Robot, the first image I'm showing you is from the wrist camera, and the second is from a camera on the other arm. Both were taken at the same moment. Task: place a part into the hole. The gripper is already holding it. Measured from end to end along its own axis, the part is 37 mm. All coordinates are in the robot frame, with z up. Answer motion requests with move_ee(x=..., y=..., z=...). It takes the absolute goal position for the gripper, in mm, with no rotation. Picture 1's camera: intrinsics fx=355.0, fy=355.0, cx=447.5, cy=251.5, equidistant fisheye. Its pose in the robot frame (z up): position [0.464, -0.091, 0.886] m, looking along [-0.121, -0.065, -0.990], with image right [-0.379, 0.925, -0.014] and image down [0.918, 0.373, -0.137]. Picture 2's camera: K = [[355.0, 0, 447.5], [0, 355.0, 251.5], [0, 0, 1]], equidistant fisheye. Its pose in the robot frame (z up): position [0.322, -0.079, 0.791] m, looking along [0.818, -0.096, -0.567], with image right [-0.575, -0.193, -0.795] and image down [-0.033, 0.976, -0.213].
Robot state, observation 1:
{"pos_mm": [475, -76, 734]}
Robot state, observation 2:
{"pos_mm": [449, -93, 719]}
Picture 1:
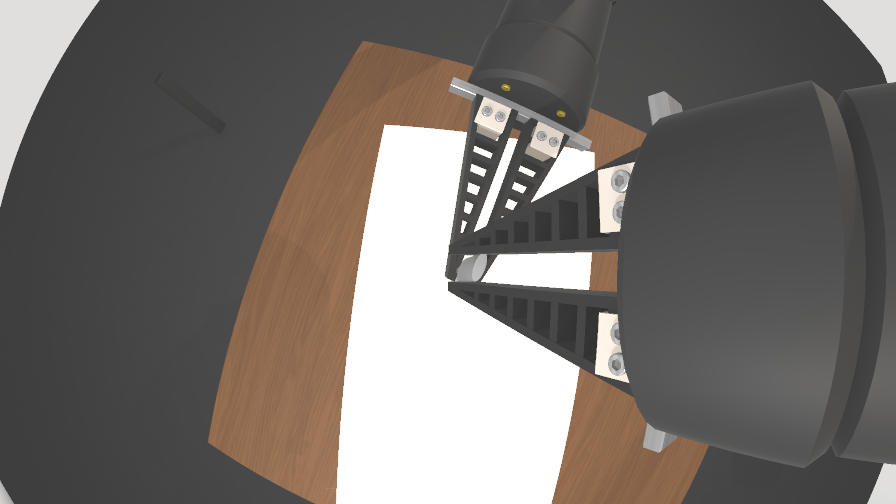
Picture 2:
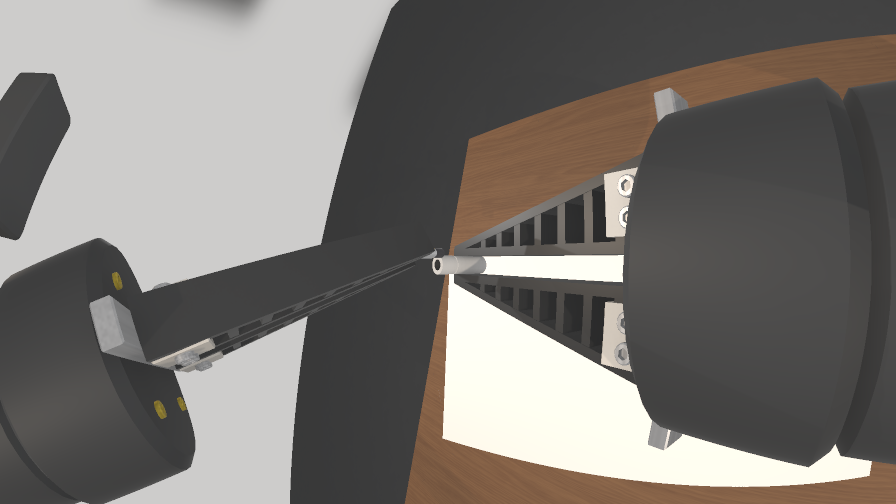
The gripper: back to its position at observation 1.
move_ee(x=475, y=-76, z=734)
